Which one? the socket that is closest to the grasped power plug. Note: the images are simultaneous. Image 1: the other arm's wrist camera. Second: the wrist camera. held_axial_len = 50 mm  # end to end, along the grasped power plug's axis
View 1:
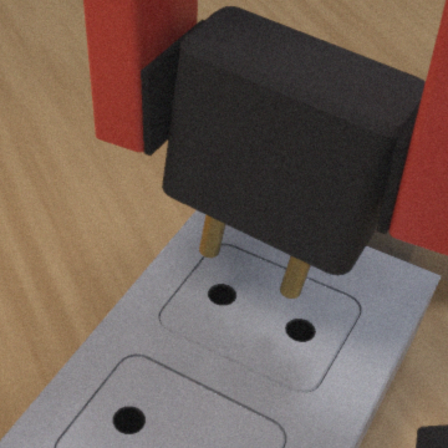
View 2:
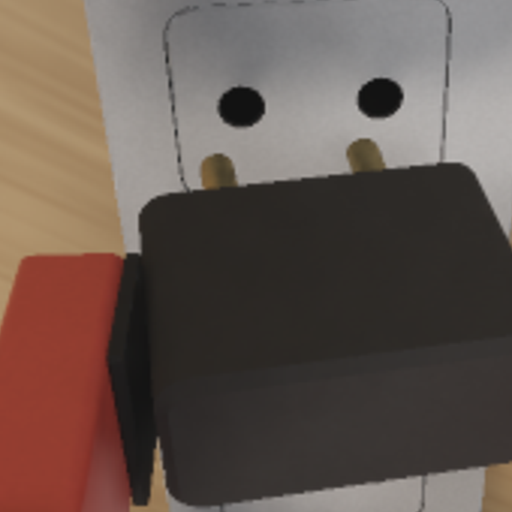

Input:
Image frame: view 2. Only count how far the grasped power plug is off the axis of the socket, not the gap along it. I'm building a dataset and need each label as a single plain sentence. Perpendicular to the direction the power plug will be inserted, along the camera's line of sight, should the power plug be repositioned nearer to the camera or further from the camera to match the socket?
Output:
It should be repositioned nearer to the camera.
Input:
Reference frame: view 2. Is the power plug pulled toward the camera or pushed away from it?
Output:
pushed
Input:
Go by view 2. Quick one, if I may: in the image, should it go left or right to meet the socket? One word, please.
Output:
right
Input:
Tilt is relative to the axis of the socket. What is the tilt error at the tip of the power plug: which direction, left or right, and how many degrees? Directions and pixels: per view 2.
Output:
Left, 4°
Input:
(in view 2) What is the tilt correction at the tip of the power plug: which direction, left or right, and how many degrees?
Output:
Right, 4°
